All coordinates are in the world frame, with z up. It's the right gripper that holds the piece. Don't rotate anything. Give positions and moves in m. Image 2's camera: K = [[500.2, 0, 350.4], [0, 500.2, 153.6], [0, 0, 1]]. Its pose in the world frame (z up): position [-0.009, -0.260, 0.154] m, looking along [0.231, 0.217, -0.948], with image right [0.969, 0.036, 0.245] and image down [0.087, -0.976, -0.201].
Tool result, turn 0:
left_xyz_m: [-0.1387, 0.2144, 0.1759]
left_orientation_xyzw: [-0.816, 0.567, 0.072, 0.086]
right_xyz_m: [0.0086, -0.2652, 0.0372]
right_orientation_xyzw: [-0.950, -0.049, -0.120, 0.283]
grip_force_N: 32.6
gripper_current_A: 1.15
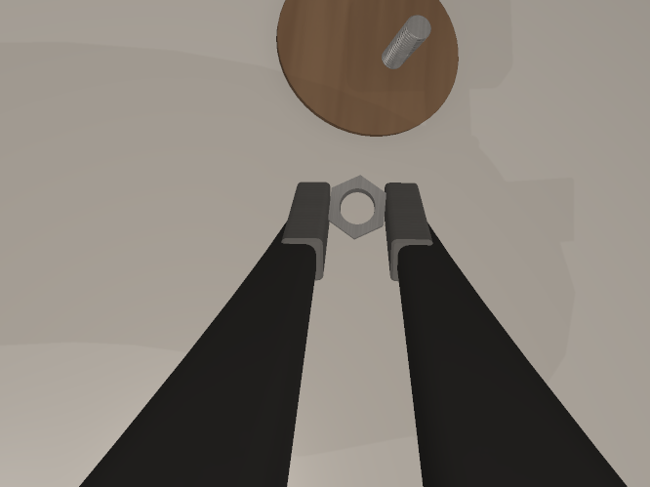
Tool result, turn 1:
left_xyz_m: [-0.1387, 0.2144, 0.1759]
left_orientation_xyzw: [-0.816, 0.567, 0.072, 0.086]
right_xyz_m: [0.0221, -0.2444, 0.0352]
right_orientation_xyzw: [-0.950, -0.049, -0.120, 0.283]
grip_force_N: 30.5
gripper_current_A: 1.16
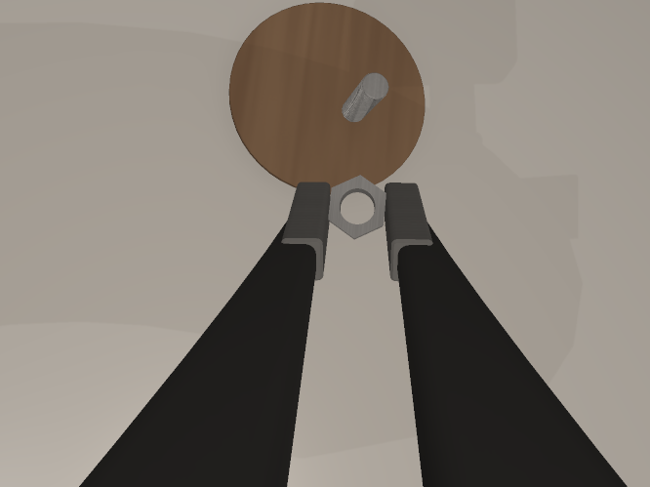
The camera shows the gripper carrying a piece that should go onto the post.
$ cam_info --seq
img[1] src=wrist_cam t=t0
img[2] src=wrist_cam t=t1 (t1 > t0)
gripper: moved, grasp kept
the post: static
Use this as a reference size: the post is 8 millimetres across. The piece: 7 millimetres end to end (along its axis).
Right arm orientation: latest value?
[-0.950, -0.049, -0.120, 0.283]
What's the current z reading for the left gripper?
0.1759 m
